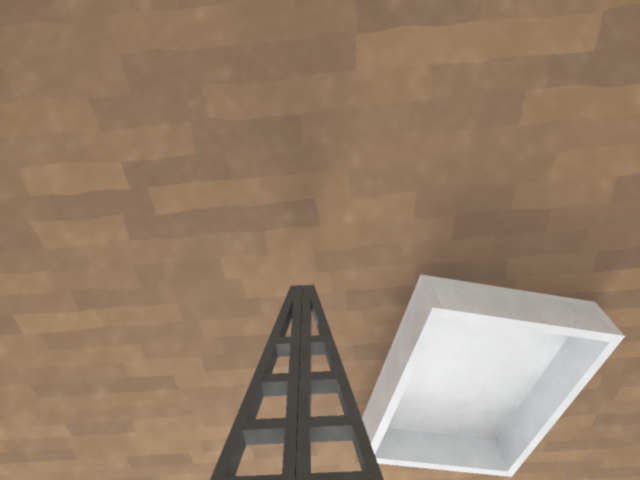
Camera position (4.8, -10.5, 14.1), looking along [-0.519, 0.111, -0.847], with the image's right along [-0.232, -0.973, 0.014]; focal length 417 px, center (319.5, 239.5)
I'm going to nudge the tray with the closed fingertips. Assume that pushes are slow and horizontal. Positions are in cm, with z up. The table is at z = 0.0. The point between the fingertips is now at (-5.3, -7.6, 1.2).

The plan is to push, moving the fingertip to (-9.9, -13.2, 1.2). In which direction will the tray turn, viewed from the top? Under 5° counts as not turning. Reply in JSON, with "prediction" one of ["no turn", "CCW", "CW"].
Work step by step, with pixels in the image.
The push goes from (302, 290) to (453, 347).
In the image, it goes mostly right.
The center of mass is at (468, 380). Projected to the push's height, it's at (472, 389).
The push's line passes above the center of mass.
Pushing right, above the center of mass, turns it clockwise.
Answer: {"prediction": "CW"}

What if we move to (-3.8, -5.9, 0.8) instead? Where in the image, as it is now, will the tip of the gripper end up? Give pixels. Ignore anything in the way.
(251, 263)

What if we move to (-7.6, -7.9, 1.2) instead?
(324, 332)

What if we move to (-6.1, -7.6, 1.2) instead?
(308, 306)

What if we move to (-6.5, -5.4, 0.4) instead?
(262, 309)
